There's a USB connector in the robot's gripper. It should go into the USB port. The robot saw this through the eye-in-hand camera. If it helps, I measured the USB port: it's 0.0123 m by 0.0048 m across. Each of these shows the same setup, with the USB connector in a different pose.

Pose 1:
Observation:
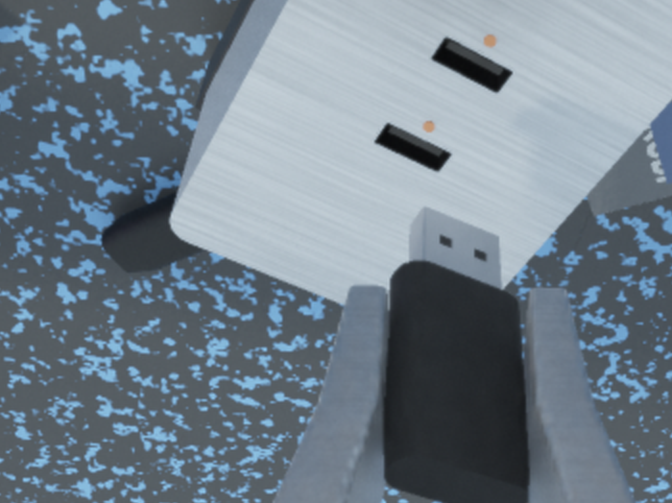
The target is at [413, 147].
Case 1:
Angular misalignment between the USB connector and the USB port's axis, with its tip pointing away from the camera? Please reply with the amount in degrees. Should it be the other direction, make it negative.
-1
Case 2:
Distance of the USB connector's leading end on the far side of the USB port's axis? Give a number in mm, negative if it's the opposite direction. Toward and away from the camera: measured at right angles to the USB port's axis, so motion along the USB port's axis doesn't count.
-8.9
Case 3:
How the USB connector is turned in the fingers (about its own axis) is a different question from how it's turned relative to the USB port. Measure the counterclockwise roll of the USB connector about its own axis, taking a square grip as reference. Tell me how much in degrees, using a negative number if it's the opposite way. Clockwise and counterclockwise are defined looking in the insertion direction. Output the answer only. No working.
-29
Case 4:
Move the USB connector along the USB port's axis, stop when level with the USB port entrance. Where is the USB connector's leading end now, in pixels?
[455, 104]
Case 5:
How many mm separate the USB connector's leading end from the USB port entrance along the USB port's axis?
30.0 mm

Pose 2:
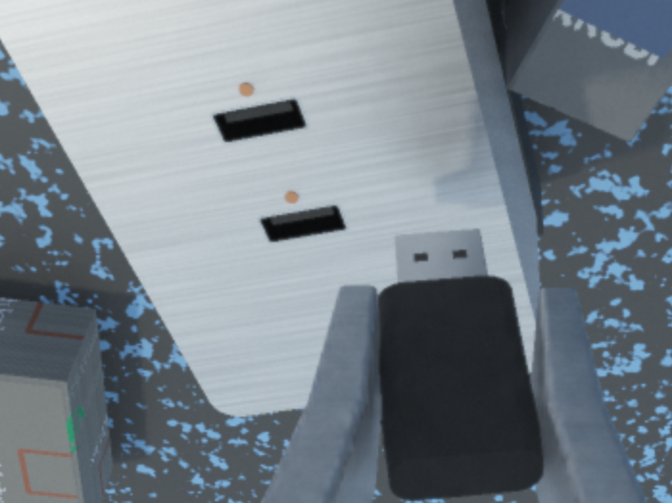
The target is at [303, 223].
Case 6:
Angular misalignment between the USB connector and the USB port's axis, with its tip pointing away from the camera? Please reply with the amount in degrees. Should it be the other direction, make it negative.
3
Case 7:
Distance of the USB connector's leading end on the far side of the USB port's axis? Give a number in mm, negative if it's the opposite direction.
-7.7
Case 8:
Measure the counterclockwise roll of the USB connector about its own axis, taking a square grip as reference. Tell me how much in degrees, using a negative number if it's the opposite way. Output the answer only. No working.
2
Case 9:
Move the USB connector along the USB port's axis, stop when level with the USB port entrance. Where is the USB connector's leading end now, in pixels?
[440, 202]
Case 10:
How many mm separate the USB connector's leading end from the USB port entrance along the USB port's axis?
9.6 mm

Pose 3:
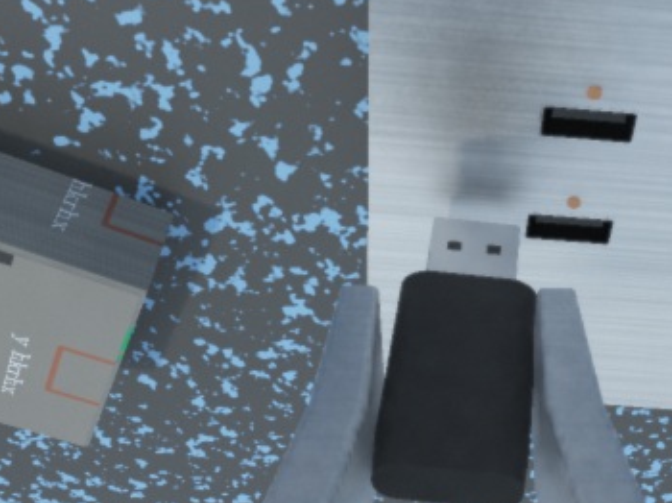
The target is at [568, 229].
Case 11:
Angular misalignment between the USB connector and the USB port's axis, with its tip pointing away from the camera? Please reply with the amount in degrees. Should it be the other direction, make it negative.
0
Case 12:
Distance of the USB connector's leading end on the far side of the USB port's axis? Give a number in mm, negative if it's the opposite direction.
-3.2
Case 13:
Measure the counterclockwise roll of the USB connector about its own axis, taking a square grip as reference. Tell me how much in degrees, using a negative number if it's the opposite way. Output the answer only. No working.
-3
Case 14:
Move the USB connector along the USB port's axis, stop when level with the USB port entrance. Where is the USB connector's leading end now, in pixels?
[477, 211]
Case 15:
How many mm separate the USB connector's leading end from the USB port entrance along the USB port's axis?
4.2 mm

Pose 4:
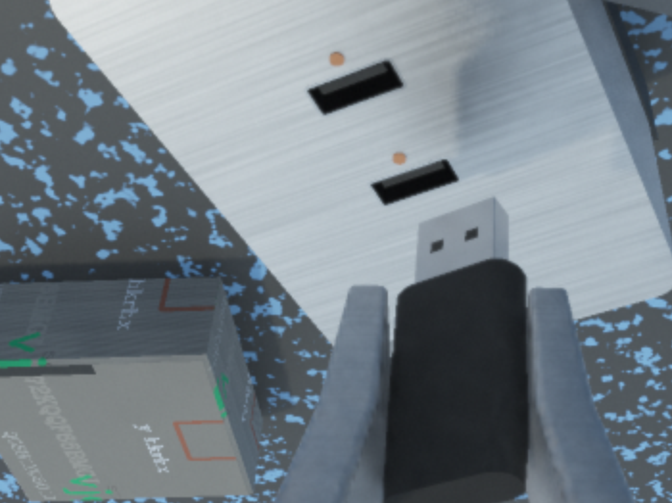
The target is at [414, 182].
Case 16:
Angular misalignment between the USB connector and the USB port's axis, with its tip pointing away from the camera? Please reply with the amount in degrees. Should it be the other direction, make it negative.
-3
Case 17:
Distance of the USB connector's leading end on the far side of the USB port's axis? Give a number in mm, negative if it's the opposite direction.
-2.3
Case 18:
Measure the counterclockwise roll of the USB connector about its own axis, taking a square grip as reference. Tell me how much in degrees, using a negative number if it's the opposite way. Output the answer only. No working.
30
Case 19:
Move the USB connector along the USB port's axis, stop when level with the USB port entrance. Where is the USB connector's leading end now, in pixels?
[462, 170]
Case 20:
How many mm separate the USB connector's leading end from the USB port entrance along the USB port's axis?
9.9 mm

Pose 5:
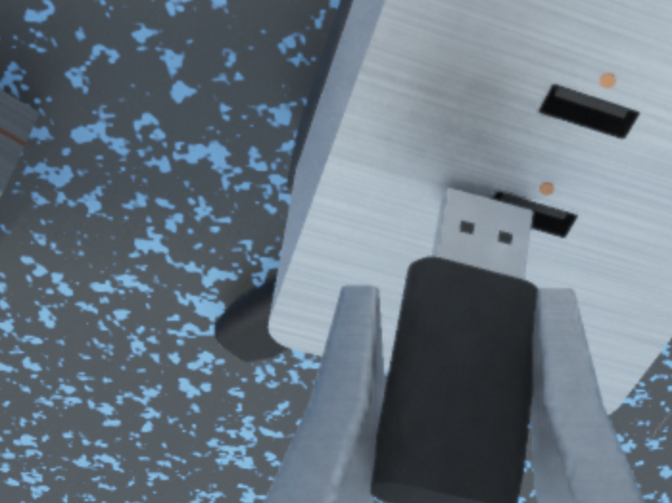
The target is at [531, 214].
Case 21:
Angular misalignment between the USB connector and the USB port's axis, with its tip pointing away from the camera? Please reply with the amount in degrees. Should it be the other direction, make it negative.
-13
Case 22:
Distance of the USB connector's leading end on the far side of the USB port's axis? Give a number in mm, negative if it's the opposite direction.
-2.6
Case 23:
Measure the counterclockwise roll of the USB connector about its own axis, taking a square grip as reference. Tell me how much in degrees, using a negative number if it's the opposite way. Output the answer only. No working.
-15
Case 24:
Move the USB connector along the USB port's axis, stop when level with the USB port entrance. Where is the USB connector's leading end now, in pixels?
[486, 202]
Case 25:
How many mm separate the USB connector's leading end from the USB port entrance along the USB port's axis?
1.0 mm

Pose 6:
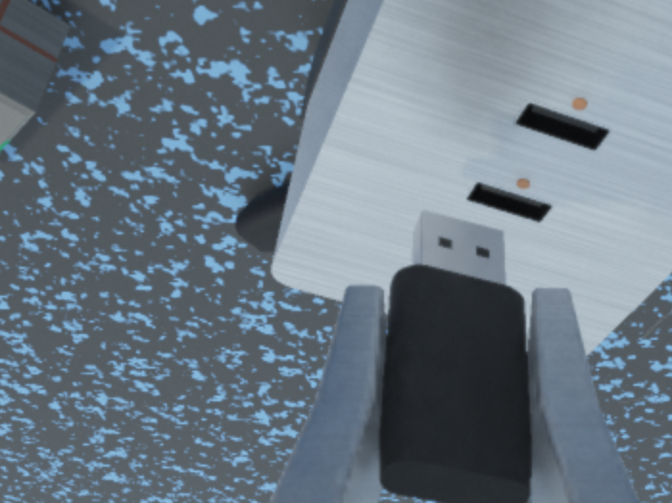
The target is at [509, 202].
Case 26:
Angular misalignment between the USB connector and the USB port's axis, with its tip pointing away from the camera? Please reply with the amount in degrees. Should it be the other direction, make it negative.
11
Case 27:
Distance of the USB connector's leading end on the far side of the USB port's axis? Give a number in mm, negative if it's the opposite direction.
-6.1
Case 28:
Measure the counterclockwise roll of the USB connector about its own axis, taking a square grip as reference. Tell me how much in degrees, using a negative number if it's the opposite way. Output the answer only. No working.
-18
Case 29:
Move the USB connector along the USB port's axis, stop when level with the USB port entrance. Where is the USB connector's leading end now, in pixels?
[465, 171]
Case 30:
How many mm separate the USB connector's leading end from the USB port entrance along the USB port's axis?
10.6 mm

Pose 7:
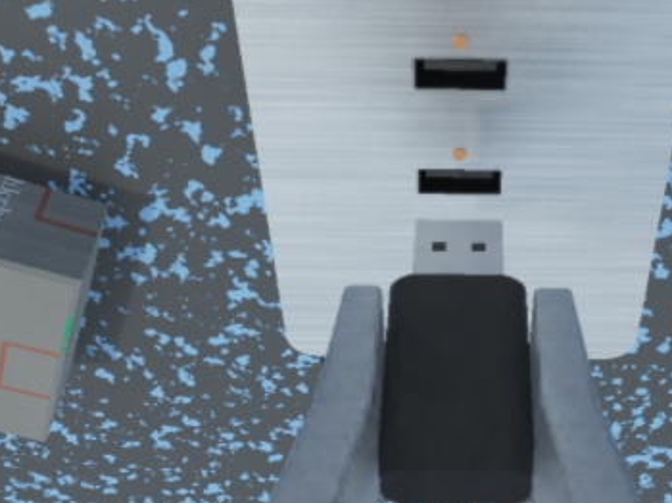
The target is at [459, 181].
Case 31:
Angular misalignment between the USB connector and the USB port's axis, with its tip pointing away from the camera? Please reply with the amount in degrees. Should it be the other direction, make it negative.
0
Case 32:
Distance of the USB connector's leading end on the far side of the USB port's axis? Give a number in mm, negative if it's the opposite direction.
0.0
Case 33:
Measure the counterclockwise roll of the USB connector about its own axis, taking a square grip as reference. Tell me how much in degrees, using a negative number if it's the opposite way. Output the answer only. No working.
0
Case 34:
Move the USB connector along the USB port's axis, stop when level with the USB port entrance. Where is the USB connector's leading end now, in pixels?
[459, 181]
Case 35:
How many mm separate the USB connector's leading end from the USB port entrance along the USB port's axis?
10.6 mm

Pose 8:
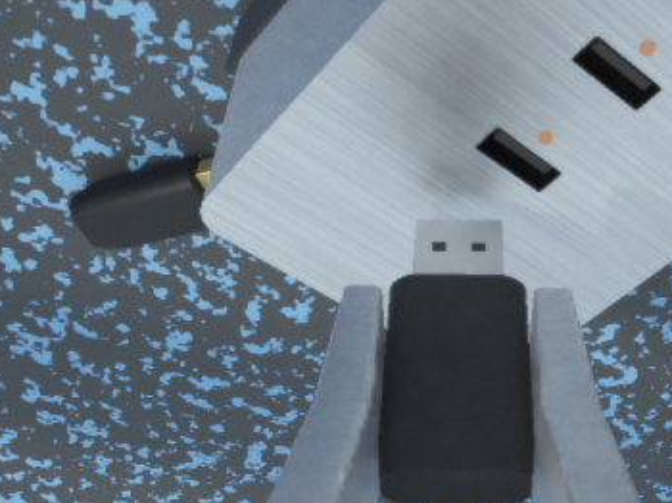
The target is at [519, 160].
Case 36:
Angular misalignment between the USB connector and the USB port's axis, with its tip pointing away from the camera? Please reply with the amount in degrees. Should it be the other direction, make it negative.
0
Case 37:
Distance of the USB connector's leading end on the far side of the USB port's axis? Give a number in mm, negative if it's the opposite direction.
8.0
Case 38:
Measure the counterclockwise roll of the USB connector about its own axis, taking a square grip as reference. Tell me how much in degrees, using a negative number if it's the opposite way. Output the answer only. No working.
0
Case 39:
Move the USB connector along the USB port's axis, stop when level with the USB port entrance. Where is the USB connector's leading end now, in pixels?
[459, 206]
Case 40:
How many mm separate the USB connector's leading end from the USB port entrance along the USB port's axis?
5.2 mm
